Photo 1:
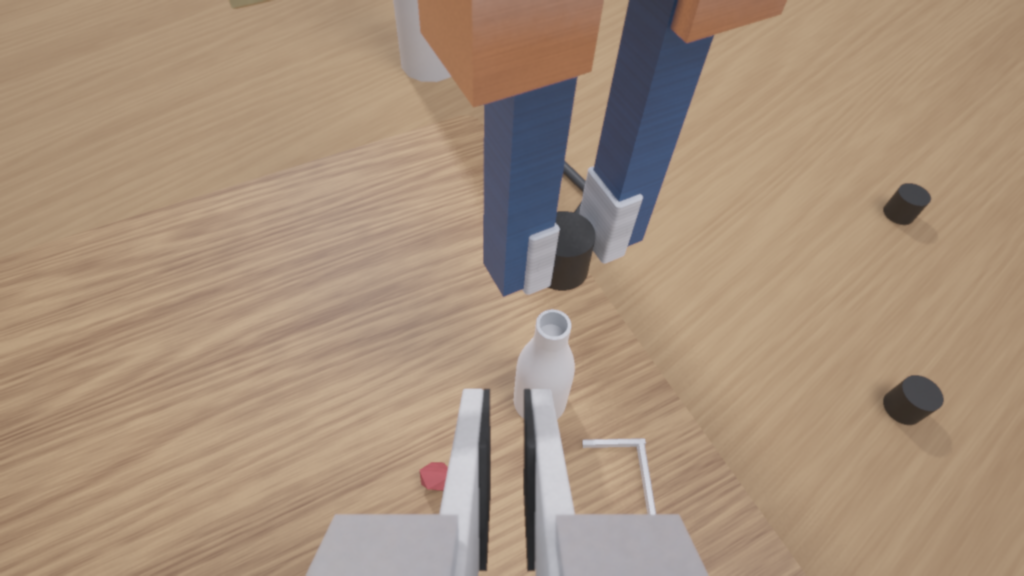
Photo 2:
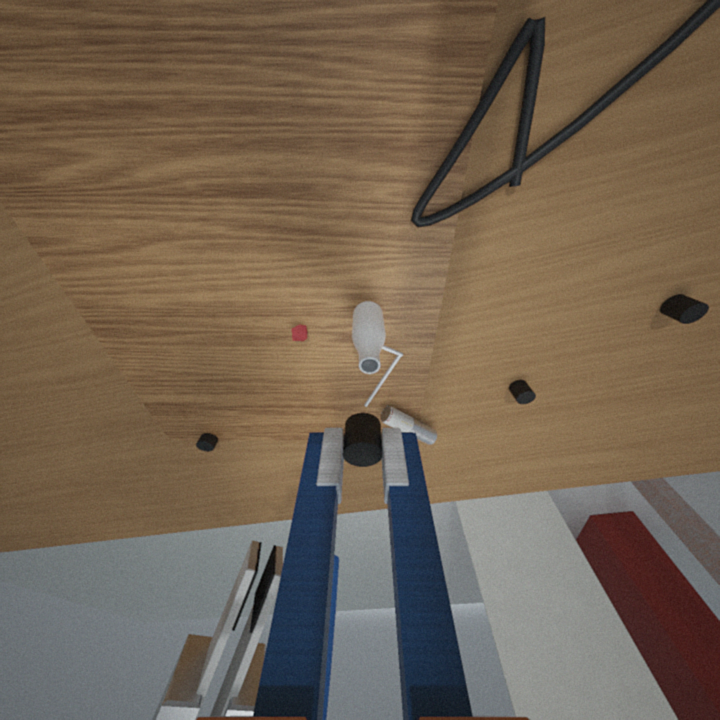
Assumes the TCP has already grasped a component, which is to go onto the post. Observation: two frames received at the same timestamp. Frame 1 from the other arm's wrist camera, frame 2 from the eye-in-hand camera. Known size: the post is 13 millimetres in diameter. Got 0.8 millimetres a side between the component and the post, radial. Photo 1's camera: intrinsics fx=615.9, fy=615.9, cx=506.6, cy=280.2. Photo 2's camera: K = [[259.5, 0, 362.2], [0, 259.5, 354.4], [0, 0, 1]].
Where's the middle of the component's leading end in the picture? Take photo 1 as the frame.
x=560, y=268

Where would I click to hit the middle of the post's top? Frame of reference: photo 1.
x=553, y=324

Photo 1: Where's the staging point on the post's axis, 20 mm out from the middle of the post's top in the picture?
x=559, y=294

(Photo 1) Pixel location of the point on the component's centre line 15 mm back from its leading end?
x=564, y=237

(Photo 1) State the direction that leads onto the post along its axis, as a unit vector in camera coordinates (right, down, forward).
[-0.03, 0.57, 0.82]

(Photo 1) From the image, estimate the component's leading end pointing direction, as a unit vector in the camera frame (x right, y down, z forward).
[-0.02, 0.59, 0.81]

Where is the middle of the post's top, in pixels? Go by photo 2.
x=369, y=365

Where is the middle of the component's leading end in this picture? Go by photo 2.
x=362, y=424

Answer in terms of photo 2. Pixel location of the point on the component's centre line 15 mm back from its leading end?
x=362, y=451

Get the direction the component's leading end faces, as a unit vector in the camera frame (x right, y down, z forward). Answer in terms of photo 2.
[0.01, -0.56, 0.83]

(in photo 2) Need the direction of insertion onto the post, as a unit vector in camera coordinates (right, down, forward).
[0.00, -0.58, 0.81]

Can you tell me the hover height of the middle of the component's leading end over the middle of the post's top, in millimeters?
42 mm

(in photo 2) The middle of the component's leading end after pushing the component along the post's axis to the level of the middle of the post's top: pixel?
x=362, y=370

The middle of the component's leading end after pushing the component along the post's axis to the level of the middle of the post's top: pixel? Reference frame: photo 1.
x=548, y=336

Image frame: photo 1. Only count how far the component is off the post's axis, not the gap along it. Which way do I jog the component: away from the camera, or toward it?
away

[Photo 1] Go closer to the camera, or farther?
Farther.

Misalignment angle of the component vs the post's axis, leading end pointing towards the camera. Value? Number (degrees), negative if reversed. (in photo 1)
1

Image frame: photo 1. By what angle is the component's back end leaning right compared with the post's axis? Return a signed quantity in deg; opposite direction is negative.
-1

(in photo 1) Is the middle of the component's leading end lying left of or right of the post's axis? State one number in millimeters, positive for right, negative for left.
-1

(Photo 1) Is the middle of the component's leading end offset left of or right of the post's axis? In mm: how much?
left, 1 mm
